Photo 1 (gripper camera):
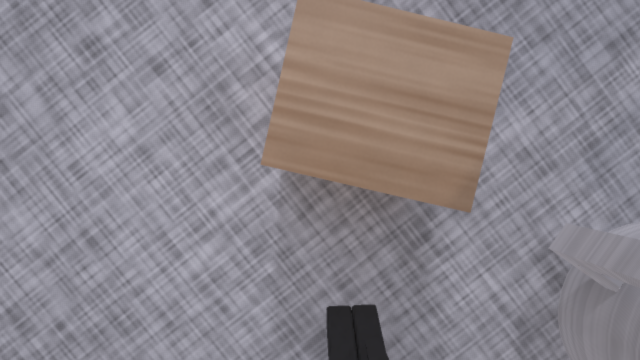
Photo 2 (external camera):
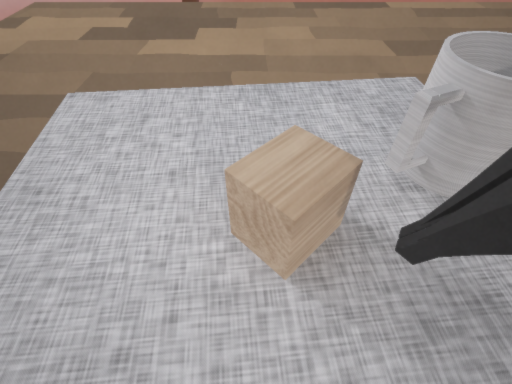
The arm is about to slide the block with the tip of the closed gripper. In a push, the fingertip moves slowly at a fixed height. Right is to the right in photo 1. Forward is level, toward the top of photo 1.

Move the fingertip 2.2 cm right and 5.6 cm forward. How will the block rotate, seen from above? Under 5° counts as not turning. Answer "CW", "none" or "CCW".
CCW
